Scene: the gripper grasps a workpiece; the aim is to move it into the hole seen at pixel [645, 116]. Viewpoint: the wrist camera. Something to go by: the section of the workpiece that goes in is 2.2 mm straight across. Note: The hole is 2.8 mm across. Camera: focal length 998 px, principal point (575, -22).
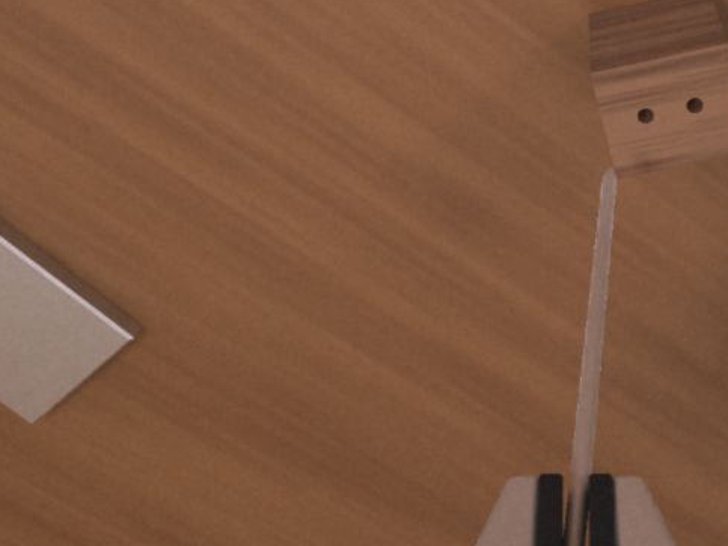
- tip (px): (610, 167)
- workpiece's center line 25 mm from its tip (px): (600, 274)
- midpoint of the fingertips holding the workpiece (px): (575, 499)
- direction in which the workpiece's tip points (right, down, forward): [0.09, -0.39, 0.92]
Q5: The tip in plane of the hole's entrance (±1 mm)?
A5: no
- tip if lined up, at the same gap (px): (650, 149)
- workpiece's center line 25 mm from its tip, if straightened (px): (616, 267)
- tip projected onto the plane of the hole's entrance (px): (608, 133)
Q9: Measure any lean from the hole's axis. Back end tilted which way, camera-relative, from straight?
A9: Away from the camera.
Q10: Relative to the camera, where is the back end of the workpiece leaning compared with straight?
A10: Away from the camera
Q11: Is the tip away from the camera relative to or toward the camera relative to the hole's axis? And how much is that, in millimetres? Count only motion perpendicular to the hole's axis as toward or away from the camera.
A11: away, 2.6 mm
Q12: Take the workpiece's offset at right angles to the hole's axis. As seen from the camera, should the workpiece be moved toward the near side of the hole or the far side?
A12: near
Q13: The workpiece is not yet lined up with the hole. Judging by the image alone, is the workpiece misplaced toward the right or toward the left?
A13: Toward the left
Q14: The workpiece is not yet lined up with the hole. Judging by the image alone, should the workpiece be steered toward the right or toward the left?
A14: Toward the right
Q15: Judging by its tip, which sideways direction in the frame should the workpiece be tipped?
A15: Left
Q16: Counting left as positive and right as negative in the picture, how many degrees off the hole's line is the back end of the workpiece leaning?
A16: 5°
